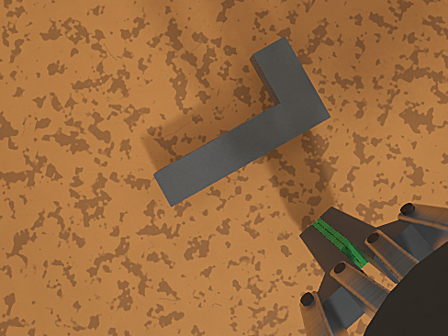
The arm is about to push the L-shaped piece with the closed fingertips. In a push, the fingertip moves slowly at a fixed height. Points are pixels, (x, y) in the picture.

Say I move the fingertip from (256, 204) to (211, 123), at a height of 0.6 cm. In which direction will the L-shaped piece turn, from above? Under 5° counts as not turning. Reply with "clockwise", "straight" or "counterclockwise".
clockwise
